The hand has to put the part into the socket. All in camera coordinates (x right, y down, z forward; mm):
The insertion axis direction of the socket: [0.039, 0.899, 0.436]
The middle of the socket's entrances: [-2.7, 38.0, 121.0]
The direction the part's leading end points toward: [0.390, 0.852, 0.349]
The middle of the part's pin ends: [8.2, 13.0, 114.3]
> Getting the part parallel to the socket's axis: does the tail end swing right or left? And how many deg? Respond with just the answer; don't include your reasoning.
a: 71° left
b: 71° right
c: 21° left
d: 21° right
d
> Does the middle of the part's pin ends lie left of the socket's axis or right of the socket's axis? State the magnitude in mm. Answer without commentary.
right, 11.9 mm
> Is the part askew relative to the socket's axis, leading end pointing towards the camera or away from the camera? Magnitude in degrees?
towards, 4°
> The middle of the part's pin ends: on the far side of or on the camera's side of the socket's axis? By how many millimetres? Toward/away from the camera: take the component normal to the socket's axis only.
far side, 4.8 mm
